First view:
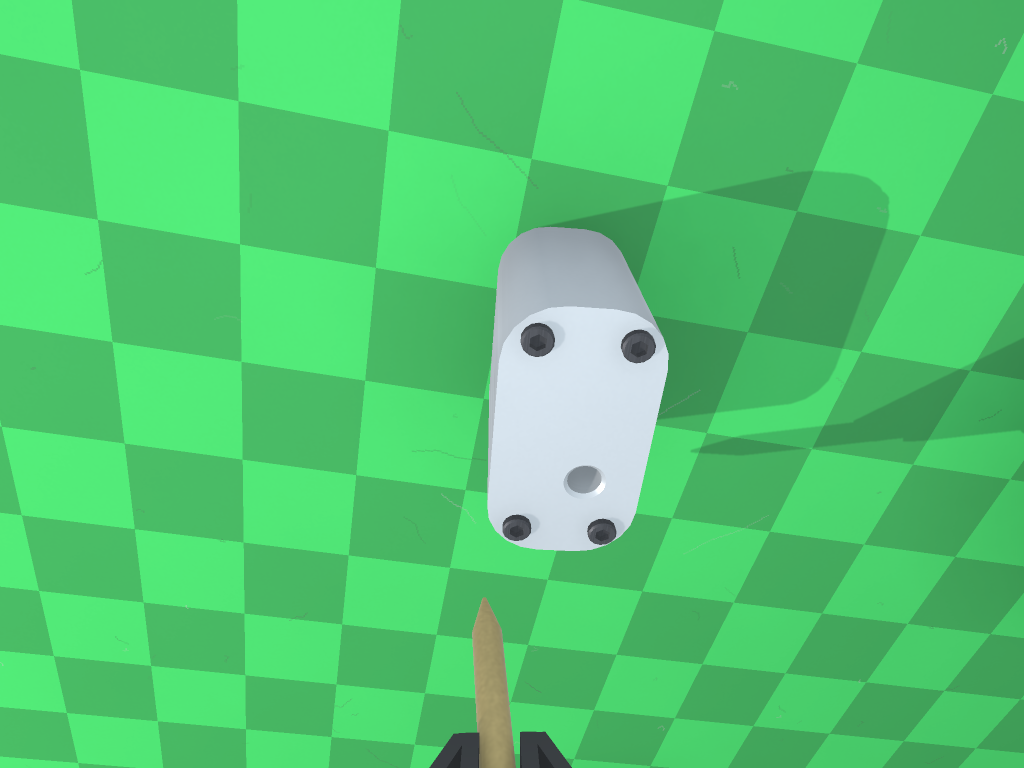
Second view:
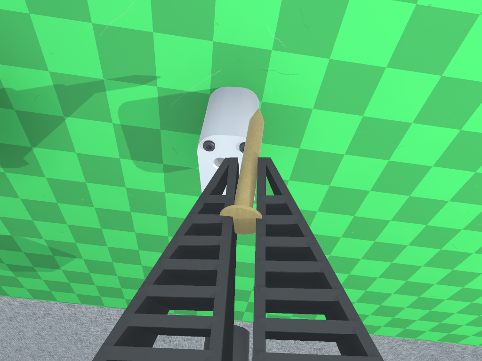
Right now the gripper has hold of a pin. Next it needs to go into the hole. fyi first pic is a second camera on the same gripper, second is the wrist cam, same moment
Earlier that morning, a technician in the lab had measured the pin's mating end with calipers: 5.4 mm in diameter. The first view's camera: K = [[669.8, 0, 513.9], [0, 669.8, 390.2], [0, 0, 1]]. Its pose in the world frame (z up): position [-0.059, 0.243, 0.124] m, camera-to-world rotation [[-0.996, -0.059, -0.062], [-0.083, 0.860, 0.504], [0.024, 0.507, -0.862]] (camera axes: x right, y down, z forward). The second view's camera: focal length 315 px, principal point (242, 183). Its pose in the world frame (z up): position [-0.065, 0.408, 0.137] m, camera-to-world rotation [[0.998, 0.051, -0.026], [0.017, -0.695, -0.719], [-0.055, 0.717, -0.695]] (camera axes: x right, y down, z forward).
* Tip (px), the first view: (484, 598)
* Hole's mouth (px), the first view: (584, 482)
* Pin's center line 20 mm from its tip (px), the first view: (491, 690)
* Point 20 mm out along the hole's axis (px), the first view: (600, 568)
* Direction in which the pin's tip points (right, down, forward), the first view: [-0.10, -0.48, 0.87]
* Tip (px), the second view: (258, 109)
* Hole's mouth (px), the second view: (220, 163)
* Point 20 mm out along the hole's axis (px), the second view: (215, 197)
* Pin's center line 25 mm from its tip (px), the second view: (251, 153)
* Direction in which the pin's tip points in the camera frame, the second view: [0.13, -0.73, 0.67]
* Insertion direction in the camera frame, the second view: [0.06, -0.72, 0.69]
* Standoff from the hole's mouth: 0 mm
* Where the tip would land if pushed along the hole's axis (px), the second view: (258, 109)
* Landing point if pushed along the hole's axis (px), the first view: (484, 598)
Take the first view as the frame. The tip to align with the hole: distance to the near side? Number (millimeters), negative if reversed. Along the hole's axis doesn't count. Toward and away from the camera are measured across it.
+26
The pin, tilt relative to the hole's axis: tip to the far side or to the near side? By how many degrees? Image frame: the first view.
1° to the far side
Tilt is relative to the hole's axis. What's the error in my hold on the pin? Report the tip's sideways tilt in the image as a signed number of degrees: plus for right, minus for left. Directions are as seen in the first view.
-4°
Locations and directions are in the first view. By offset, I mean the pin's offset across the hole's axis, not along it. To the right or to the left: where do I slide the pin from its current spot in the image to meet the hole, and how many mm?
To the right, 19 mm
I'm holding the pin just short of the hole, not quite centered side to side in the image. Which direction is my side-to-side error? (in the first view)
Leftward.
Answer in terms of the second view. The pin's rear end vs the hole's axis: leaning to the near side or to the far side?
Far side
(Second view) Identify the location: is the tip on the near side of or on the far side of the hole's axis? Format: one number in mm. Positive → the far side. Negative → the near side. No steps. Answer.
-30
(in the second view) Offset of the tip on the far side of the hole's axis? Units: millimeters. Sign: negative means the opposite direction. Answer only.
-30
